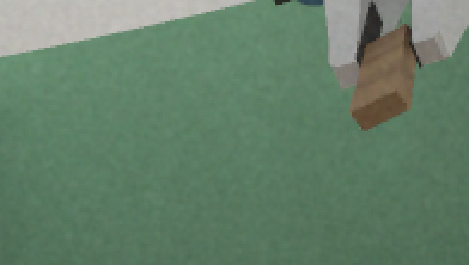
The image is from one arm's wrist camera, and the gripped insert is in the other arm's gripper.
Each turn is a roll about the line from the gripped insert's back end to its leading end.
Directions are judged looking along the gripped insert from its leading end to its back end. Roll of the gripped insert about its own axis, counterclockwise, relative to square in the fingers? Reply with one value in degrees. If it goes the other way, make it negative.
+11.1

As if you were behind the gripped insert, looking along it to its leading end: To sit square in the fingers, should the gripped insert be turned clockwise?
no

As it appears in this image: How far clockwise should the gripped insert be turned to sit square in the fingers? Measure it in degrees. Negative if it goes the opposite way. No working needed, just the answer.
+11.1
